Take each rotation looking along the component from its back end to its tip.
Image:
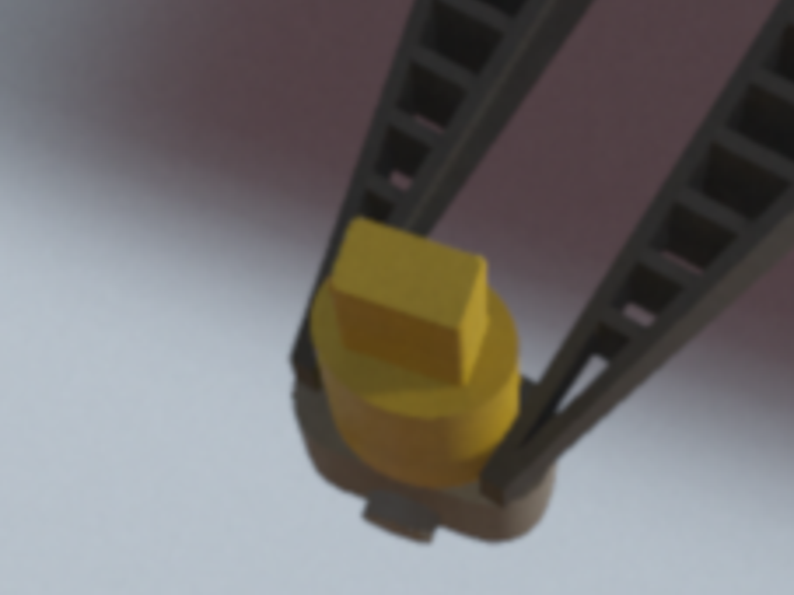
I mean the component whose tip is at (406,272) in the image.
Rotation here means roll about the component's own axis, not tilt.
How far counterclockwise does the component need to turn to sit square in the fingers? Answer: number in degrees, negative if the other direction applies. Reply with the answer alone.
13
